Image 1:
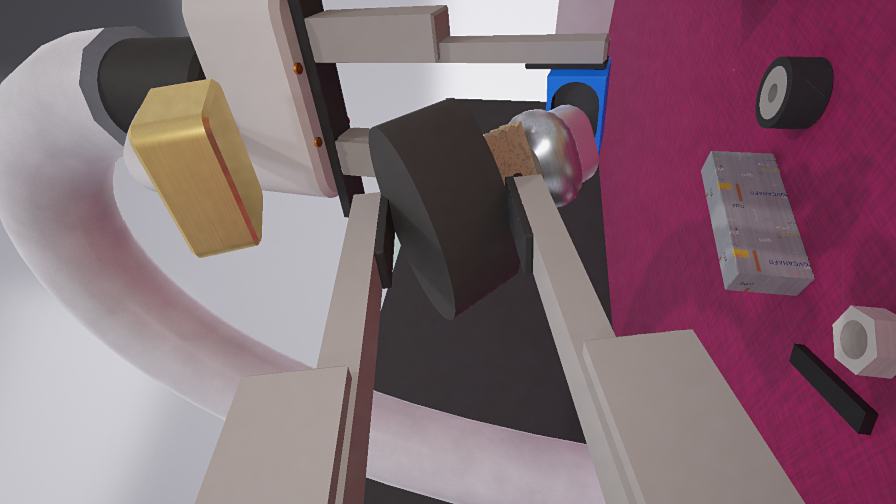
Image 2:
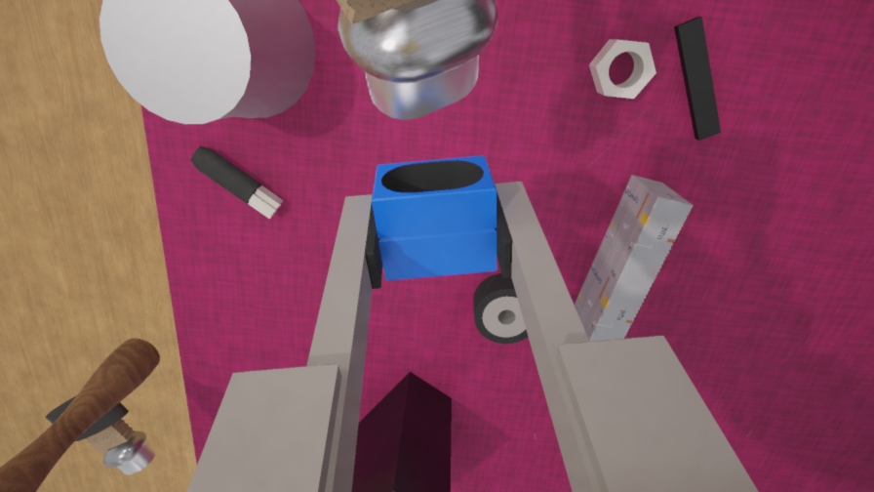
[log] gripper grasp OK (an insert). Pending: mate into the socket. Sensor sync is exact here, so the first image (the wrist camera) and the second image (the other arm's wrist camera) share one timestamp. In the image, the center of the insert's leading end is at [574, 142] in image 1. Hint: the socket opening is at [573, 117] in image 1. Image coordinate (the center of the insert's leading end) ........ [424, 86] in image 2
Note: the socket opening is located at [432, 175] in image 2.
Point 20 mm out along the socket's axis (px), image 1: [566, 139]
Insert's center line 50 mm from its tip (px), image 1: [467, 200]
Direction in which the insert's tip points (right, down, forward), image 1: [0.74, -0.44, 0.50]
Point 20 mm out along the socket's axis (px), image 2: [425, 97]
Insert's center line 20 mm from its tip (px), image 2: [417, 9]
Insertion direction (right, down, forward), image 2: [0.07, 0.83, 0.56]
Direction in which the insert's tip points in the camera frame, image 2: [0.05, 0.45, 0.89]
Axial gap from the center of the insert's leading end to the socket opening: 21.8 mm
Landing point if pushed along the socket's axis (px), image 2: [432, 170]
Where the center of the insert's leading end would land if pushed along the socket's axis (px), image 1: [581, 118]
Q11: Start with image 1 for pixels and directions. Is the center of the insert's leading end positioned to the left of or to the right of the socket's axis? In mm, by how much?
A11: Right, 2.8 mm
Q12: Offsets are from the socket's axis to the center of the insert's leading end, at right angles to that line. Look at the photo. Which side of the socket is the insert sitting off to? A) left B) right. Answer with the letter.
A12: B
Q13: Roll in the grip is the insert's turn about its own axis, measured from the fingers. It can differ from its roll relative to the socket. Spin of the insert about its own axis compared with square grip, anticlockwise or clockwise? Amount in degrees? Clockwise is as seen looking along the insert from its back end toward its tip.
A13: Anticlockwise, 22°
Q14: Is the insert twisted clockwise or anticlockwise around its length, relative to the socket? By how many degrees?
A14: Anticlockwise, 23°
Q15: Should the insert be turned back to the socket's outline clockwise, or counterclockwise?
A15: clockwise
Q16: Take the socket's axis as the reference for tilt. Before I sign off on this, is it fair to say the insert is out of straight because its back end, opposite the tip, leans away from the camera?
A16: Yes
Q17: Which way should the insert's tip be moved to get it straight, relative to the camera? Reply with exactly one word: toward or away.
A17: away
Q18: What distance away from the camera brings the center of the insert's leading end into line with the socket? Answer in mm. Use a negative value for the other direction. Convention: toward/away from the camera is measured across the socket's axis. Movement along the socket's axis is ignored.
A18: +0.6
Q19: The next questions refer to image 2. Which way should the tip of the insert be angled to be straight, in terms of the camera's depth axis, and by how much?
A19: Toward the camera, 29°
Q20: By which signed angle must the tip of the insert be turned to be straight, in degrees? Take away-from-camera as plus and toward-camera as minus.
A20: -29°
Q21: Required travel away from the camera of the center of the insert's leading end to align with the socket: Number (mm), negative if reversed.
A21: -2.9
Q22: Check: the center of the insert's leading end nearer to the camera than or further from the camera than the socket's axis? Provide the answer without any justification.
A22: Further
